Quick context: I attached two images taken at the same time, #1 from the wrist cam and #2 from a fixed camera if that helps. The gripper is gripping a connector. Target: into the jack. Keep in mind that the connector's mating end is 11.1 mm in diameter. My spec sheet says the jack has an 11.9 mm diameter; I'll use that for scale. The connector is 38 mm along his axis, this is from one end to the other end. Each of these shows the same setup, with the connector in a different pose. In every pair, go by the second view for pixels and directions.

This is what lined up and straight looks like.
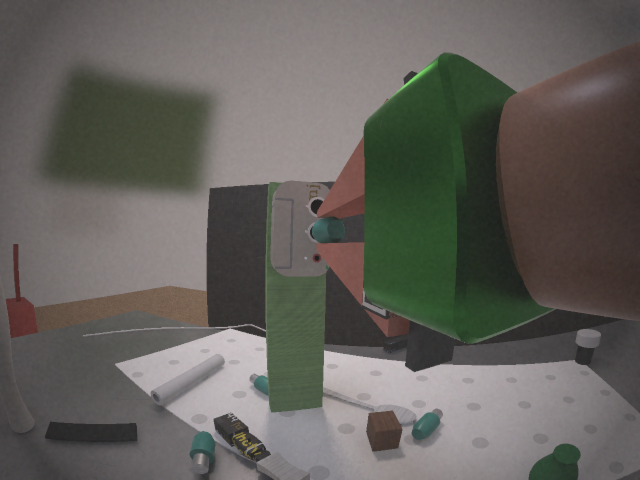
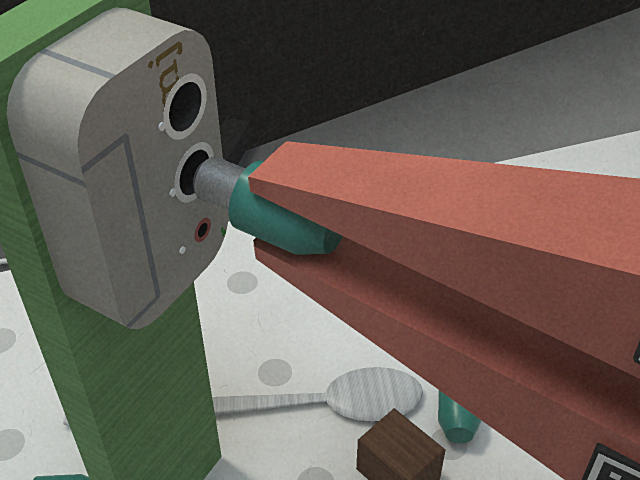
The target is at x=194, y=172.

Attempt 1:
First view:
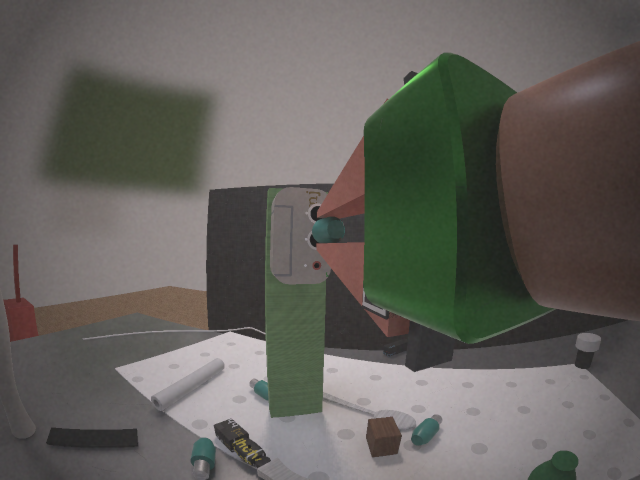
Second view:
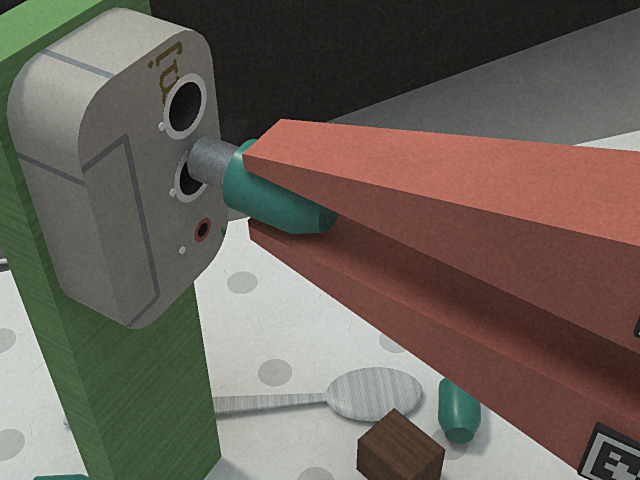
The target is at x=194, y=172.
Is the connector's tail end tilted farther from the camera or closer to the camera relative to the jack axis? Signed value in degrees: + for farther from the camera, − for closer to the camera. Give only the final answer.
0
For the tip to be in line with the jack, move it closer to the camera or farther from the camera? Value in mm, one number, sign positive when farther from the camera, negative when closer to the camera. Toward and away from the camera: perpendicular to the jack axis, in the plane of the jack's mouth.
+3.6
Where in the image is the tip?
x=196, y=155

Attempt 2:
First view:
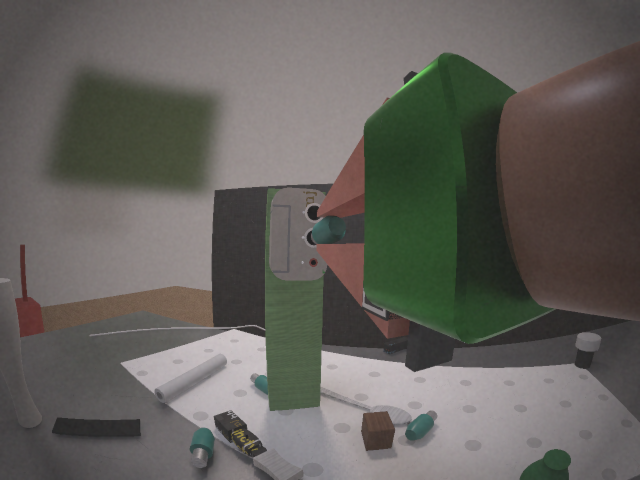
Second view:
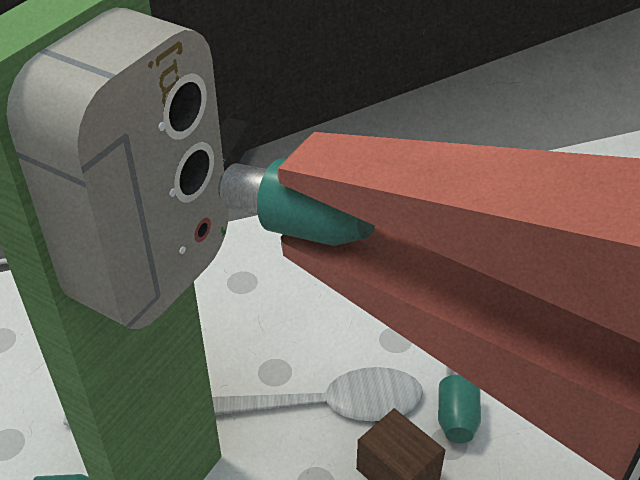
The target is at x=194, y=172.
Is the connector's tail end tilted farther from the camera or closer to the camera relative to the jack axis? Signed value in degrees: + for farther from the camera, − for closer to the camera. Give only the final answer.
-4
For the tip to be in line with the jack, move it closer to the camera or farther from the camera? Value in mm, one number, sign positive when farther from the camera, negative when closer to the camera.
-0.2
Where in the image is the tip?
x=227, y=185

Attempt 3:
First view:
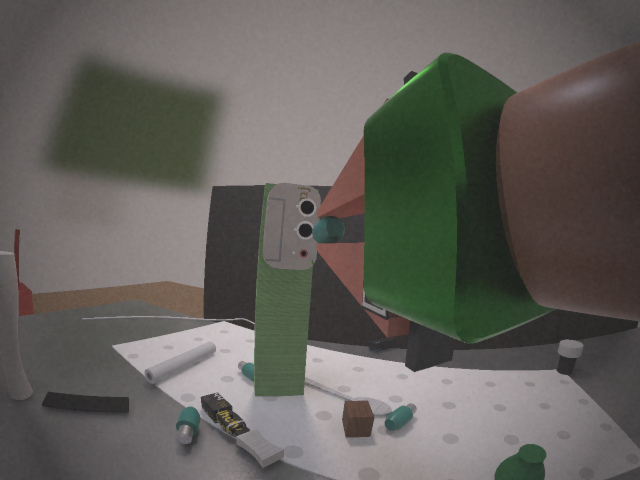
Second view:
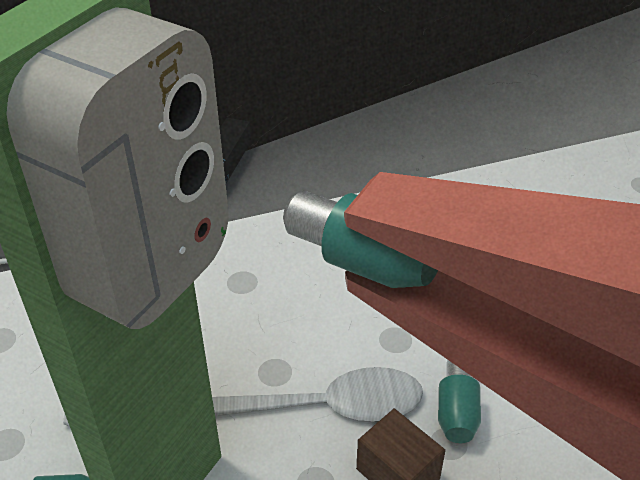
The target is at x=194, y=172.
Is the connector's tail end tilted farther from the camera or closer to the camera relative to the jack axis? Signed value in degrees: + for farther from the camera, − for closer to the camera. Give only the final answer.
-5
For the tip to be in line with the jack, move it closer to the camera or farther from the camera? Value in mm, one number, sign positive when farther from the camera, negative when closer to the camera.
-6.3
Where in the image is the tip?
x=292, y=210

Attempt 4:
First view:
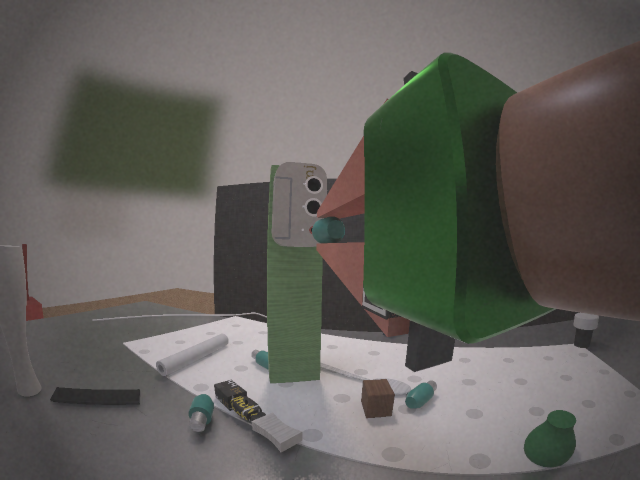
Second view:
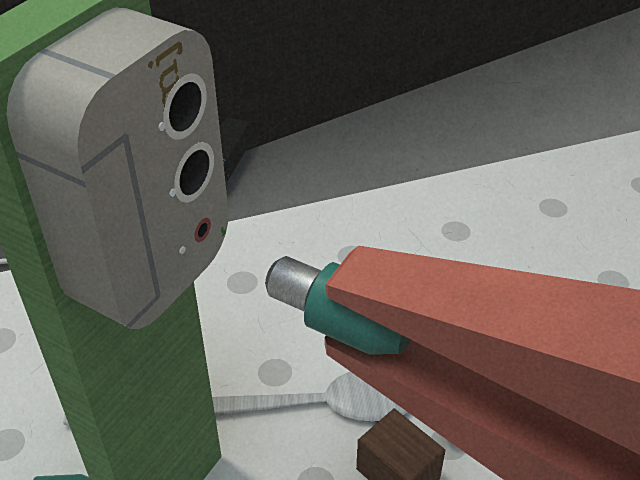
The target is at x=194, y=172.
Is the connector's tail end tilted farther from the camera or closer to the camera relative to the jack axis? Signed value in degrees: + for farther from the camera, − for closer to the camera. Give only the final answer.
+2
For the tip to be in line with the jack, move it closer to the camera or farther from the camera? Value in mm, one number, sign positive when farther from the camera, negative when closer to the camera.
-16.2
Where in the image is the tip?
x=273, y=274
